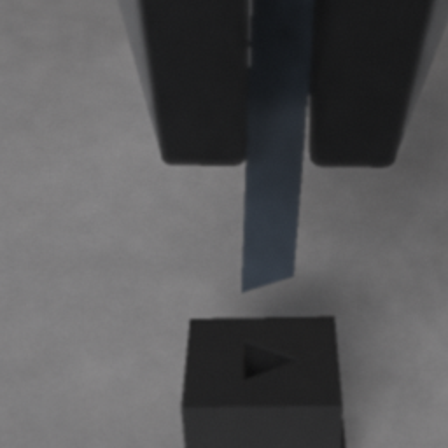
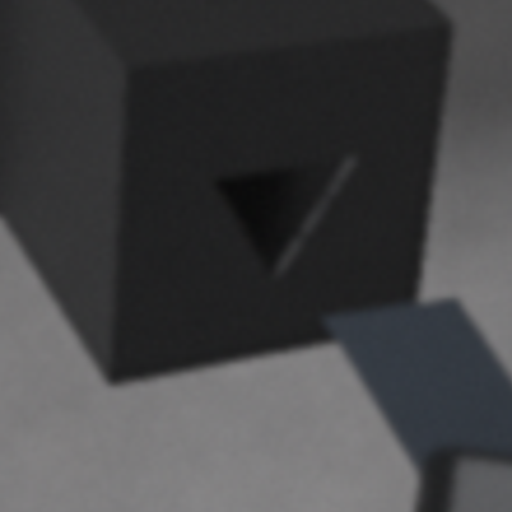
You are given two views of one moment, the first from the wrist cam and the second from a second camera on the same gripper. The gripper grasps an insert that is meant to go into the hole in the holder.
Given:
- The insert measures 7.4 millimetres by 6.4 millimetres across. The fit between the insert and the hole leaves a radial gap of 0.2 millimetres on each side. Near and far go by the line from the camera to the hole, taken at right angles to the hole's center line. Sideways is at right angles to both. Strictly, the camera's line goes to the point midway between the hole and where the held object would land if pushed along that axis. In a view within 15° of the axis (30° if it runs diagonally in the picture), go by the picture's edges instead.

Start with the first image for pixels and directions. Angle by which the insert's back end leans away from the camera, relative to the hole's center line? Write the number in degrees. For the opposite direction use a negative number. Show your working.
If it were straight, the insert would be seen about 56° from end-on
It's seen about 54° from end-on
Its back end leans 56 - 54 = 2° toward the camera, so its leading end points away from the camera
Final answer: -2
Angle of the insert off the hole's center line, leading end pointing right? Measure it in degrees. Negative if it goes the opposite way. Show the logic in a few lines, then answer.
Leading end at (259, 275)
30 mm back along its center line: (271, 36)
If it were straight, that would be at (252, 31)
The difference has a component of 18.2 px right
At about 9.77 px/mm, that's 18.2 / 9.77 = 1.9 mm
Its back end leans asin(1.9 / 30) = 4° that way, so its leading end points left
Final answer: -4
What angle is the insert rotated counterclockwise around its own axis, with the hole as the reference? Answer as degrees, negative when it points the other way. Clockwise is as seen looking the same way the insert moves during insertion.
0
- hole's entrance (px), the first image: (261, 359)
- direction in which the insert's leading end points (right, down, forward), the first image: [-0.03, 0.73, 0.68]
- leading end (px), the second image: (385, 339)
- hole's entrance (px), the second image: (281, 206)
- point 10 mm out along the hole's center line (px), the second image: (359, 306)
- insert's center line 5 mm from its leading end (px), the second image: (423, 400)
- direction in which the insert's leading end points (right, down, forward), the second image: [-0.45, -0.59, 0.67]
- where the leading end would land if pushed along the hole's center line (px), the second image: (280, 205)
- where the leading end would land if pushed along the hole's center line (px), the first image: (261, 359)
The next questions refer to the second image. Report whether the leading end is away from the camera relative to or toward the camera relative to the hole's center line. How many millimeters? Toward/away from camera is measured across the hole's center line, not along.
toward, 0.1 mm
